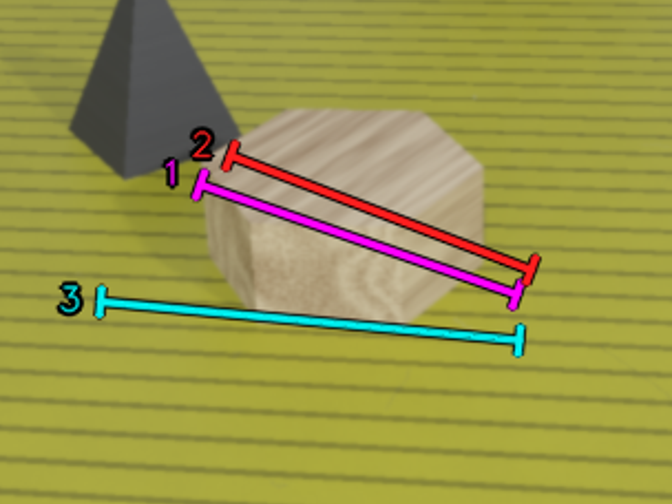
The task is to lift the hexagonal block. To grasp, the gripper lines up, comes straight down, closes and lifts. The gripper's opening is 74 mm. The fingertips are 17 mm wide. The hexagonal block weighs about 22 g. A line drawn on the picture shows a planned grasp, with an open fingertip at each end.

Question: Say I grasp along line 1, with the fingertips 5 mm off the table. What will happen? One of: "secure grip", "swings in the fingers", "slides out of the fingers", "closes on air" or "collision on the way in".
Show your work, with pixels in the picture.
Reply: Open fingertips: [200, 184] and [516, 294]
Way in: clear.
The fingers overlap it by 15 mm from their tips.
Width at the pads: 44 mm
Once gripped, the pads press on it head-on.
Weight: about 22 g
Center of mass: [342, 212], 1 mm horizontally from the middle of where it's gripped
The pads can hold that.
Answer: secure grip
